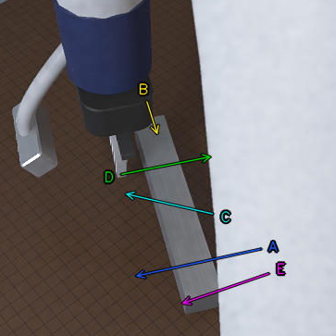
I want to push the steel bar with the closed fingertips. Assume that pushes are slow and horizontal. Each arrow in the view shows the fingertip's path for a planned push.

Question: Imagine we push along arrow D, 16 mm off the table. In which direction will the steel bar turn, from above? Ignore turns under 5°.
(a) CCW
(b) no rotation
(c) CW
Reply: c

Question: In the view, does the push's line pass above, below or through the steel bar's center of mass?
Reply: Above it

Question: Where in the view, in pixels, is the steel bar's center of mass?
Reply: (173, 206)

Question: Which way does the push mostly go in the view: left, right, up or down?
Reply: right

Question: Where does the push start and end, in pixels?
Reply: From (121, 174) to (209, 156)
